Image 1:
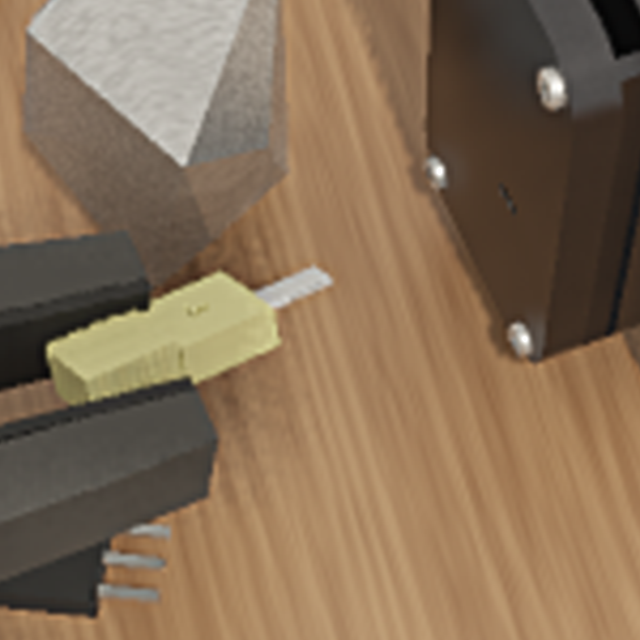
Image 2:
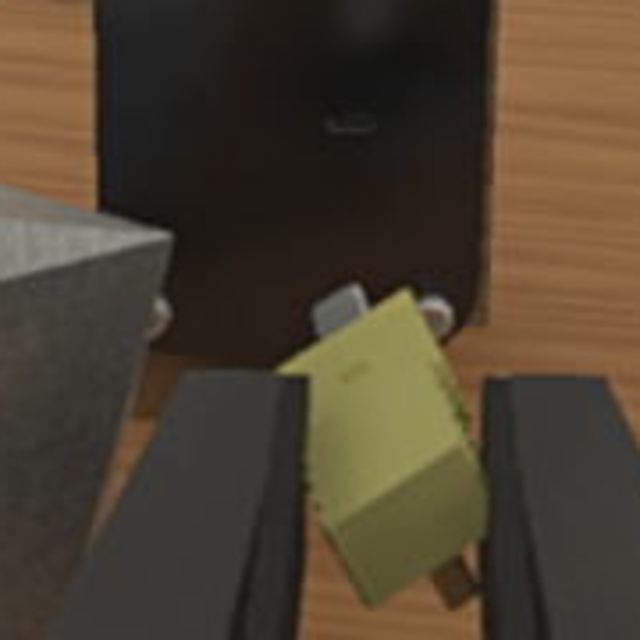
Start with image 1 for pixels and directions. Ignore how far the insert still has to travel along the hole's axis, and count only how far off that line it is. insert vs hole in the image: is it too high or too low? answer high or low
low
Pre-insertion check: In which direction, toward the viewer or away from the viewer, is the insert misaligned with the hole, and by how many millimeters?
Away from the viewer, 3 mm
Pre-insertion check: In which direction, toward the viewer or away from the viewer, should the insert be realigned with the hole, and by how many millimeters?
Toward the viewer, 3 mm
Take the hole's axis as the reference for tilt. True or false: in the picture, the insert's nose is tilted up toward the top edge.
True
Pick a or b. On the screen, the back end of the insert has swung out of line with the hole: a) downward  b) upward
a
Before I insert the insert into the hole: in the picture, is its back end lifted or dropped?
Dropped
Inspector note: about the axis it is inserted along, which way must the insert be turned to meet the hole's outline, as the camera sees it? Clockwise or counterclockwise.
clockwise
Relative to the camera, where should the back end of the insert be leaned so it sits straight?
Away from the camera
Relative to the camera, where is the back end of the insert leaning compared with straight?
Toward the camera
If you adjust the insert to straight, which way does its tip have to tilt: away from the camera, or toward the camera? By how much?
Toward the camera, 15 degrees
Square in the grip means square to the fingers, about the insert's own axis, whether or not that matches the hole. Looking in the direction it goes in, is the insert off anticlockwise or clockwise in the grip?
anticlockwise
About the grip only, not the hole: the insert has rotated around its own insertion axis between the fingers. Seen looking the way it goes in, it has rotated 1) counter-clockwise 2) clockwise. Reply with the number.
1
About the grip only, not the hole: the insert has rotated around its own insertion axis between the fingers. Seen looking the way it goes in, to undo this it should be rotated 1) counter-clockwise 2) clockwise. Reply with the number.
2
